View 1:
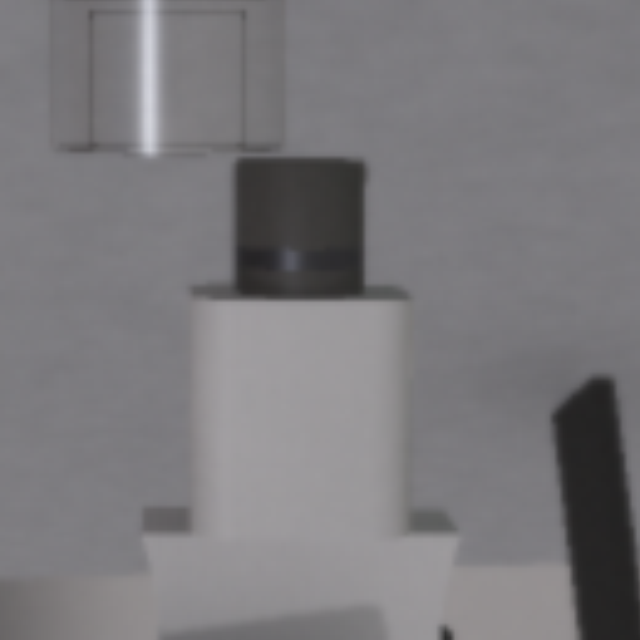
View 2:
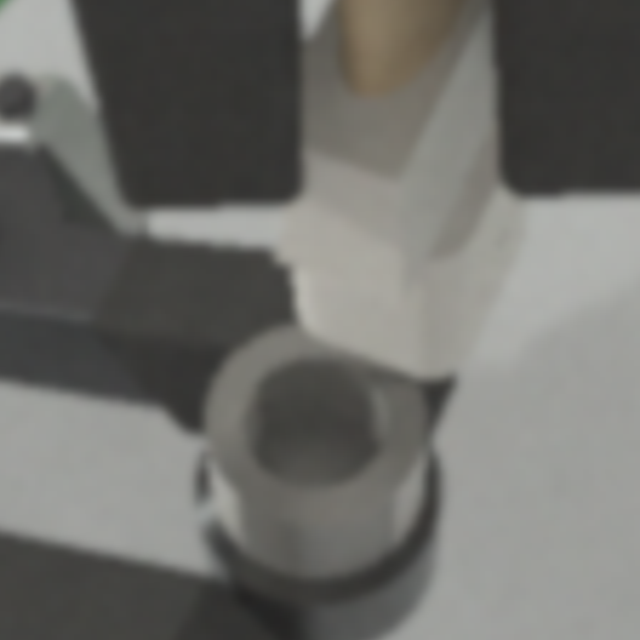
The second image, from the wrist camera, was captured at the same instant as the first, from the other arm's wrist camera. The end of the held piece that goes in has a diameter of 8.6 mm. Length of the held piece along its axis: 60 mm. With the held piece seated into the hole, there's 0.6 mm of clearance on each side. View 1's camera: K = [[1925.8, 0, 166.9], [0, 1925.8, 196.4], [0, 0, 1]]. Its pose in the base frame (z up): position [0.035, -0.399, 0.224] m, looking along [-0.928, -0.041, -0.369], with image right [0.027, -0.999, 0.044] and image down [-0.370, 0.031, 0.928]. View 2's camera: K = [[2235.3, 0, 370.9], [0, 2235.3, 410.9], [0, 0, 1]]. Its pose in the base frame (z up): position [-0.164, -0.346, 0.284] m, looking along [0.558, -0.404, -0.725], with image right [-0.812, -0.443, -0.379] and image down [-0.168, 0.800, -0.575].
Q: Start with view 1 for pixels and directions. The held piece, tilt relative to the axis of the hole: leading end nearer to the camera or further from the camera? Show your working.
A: Leading end at (299, 159)
30 mm back along its center line: (296, 614)
If it were straight, that would be at (297, 610)
The difference has a component of 4.5 px nearer to the camera
At about 4.42 px/mm, that's 4.5 / 4.42 = 1.0 mm
Its back end leans asin(1.0 / 30) = 2° that way, so its leading end points further from the camera
Final answer: Further

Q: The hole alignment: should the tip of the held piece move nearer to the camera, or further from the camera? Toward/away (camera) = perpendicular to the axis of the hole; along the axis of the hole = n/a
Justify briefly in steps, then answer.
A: View 1: leading end at (299, 159), hole at (167, 147)
View 2: leading end at (414, 330), hole at (315, 422)
Let g be the gap along the axis, d the offset away from view 1's camera, and s the offset to the right in view 1
s ≈ 8.5 mm
In view 1 it looks 0.7 mm out along the axis: 1.0 g - 0.05 d = 0.7
In view 2 it looks 7.0 mm across the axis (right is positive): 0.91 d + 0.42 s = 7.0
Solving: g = 0.9 mm, d = 3.8 mm
Final answer: Nearer
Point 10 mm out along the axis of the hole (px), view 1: (167, 304)
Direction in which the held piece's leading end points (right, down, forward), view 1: [0.00, -1.00, -0.04]
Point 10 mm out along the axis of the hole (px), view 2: (312, 356)
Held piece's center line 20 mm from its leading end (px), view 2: (410, 175)
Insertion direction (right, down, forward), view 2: [0.00, 0.42, 0.91]
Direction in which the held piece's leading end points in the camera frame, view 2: [0.03, 0.43, 0.90]
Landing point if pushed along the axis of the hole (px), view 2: (414, 336)
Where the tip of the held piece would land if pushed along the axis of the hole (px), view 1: (299, 145)

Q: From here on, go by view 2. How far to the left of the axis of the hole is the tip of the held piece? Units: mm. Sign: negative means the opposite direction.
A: -6.7
